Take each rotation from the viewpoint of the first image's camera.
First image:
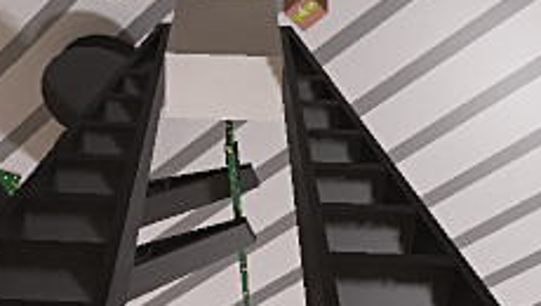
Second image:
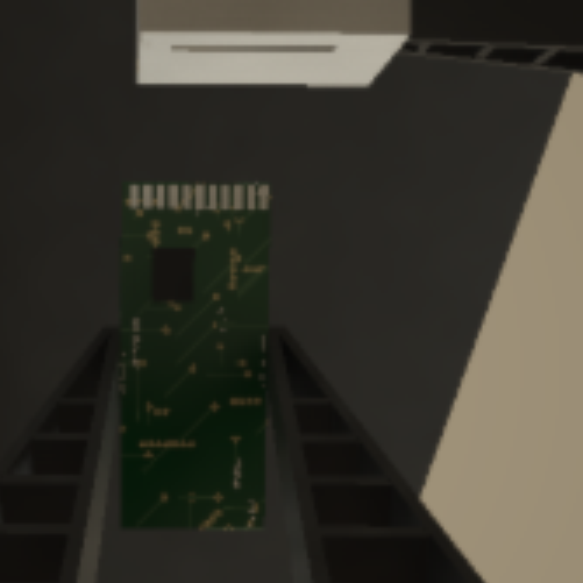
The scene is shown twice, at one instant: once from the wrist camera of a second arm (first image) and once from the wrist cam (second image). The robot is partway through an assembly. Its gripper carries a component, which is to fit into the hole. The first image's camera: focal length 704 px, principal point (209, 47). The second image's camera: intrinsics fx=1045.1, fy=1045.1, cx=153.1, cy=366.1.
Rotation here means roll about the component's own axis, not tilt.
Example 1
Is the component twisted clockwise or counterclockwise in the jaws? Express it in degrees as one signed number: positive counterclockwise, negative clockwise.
6
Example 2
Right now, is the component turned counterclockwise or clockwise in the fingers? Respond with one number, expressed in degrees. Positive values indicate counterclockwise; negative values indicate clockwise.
6
